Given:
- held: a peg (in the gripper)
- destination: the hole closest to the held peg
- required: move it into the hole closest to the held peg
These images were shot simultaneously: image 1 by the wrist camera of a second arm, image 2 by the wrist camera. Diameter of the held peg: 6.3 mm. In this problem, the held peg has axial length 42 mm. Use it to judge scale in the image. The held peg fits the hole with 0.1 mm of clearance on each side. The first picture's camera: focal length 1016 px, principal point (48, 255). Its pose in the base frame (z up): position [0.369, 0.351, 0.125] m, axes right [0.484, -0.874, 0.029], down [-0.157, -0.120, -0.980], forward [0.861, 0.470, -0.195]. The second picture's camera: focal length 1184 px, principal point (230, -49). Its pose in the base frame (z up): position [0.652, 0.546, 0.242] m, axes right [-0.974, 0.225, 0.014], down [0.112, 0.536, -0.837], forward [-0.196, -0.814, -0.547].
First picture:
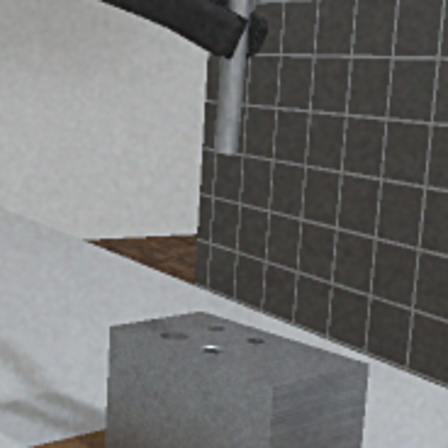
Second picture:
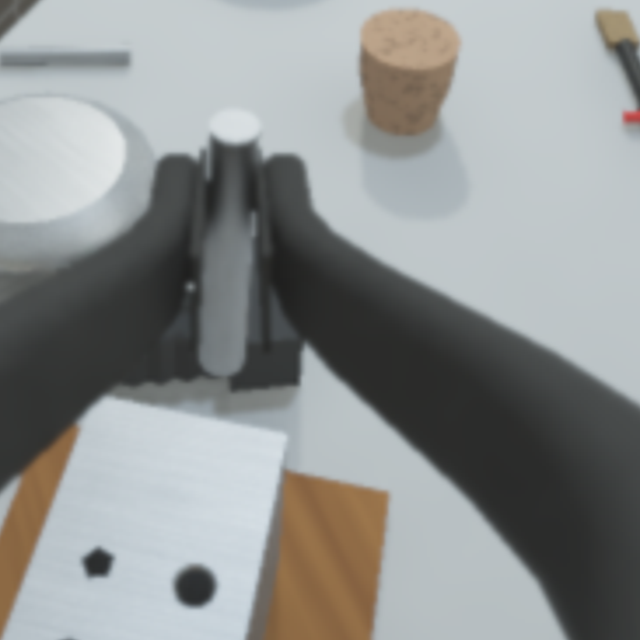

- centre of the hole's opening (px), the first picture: (213, 349)
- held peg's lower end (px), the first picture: (225, 152)
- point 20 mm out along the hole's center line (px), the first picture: (217, 279)
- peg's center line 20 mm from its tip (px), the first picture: (232, 75)
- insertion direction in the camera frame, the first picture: [-0.03, 0.98, 0.20]
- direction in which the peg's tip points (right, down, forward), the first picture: [-0.04, 0.97, 0.24]
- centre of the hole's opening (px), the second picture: (194, 585)
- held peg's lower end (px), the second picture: (221, 358)
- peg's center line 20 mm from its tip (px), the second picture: (227, 256)
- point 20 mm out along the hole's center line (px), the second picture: (194, 516)
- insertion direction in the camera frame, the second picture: [-0.01, 0.84, 0.55]
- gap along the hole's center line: 55.4 mm
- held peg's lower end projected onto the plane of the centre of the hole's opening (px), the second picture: (218, 571)
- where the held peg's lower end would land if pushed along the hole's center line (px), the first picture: (212, 354)
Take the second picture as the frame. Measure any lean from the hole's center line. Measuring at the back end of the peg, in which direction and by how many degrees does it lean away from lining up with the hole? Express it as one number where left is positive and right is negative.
-1.6°
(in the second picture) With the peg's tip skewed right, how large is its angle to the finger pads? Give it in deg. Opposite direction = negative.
-2.4
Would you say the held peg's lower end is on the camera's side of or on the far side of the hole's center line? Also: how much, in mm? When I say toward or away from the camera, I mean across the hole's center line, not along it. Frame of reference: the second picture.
2.4 mm to the far side
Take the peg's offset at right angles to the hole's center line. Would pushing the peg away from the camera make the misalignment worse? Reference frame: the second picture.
Yes
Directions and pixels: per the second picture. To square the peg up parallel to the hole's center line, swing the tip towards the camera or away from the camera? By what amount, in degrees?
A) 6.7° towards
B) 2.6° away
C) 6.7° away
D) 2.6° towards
B
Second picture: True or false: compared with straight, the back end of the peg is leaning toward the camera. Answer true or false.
false
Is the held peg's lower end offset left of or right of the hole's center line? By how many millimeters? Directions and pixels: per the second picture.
3.9 mm right
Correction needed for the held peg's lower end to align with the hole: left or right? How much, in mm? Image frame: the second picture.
3.9 mm left
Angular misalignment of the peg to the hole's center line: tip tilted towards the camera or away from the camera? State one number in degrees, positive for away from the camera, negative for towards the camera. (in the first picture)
2.7
